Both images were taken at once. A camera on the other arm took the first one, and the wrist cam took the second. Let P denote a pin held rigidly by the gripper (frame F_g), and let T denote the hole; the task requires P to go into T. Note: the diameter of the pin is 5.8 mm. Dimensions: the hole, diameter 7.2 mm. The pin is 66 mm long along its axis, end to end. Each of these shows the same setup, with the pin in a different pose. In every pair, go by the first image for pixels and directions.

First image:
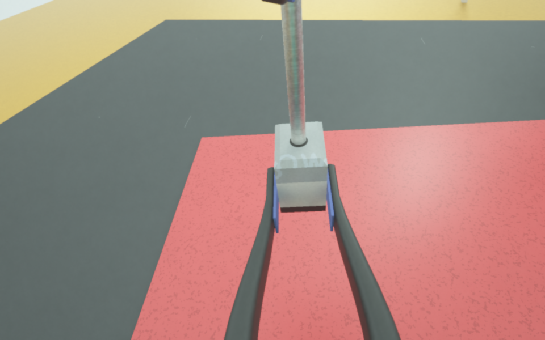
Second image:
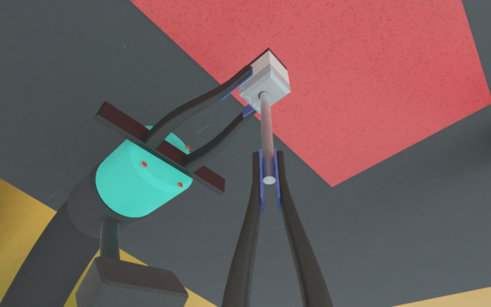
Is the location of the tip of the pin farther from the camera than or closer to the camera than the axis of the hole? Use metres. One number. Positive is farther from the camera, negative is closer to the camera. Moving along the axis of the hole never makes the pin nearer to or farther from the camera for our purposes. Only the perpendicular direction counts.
0.0007

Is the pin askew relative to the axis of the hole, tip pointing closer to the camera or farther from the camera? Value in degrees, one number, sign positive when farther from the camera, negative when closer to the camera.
0

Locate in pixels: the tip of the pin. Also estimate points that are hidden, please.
(298, 139)

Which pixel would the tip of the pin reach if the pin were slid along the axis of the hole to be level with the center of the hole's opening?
(298, 139)

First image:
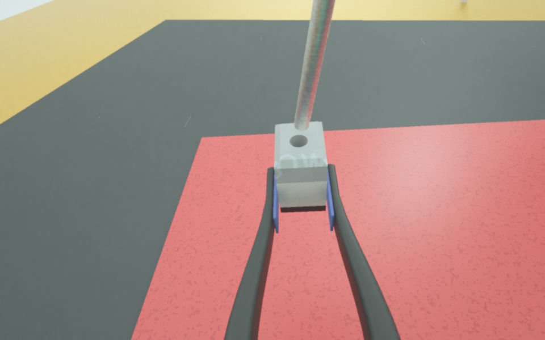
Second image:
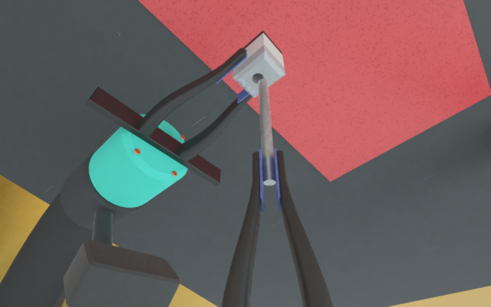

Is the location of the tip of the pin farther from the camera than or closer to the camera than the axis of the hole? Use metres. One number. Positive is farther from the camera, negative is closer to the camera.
0.0026

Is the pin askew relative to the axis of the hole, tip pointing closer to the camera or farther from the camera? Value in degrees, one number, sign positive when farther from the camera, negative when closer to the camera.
6

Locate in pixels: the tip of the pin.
(301, 125)

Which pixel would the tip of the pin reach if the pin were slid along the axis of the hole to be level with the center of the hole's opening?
(301, 136)

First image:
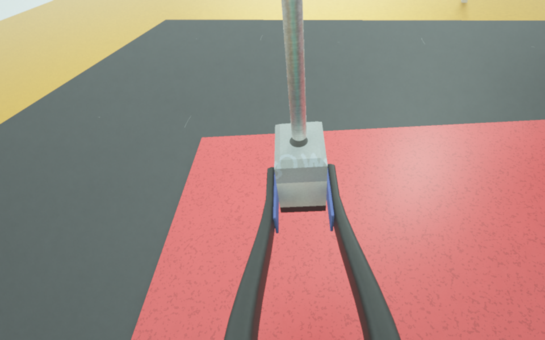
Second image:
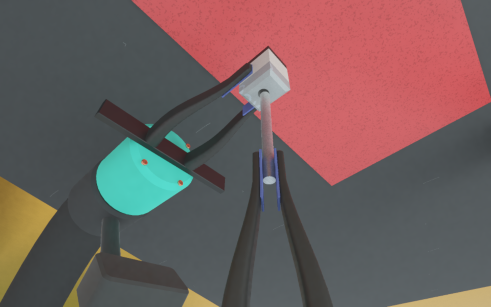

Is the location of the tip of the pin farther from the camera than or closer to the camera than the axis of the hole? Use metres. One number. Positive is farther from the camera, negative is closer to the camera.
0.0006

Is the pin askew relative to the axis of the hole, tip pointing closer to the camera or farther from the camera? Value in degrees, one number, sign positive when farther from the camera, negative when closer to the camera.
0

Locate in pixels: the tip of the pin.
(299, 135)

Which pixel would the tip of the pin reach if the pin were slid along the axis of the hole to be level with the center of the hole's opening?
(299, 139)

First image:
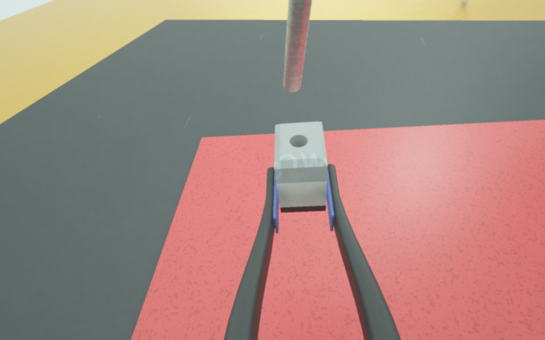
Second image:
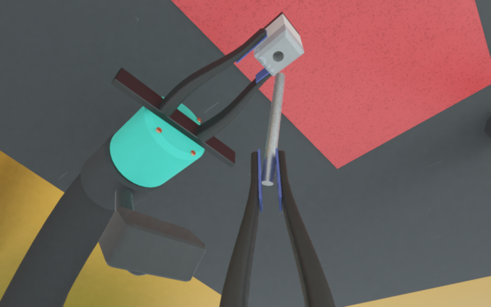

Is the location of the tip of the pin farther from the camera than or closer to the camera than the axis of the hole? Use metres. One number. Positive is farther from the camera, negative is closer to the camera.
0.0003

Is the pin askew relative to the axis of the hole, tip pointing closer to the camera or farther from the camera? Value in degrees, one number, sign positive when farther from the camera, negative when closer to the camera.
17

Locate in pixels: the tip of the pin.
(291, 85)

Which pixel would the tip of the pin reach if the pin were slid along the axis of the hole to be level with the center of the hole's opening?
(295, 140)

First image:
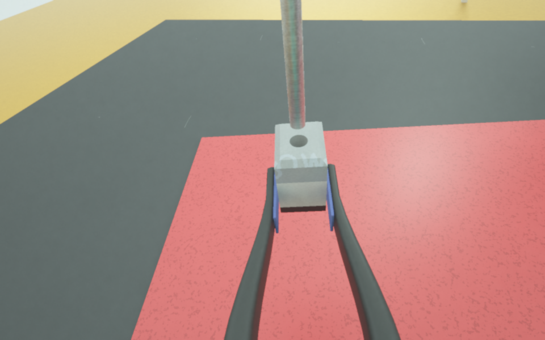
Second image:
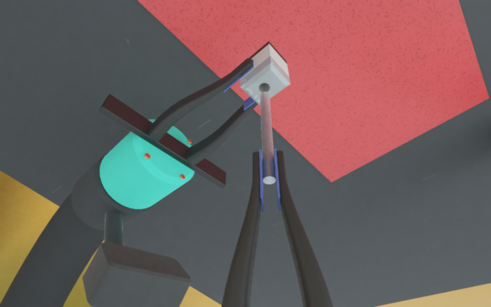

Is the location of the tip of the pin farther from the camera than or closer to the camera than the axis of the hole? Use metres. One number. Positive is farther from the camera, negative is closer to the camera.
0.0000

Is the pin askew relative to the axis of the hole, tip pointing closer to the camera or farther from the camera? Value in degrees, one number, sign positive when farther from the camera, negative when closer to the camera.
0

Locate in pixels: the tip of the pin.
(297, 124)

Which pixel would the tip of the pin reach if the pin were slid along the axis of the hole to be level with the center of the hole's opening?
(298, 140)
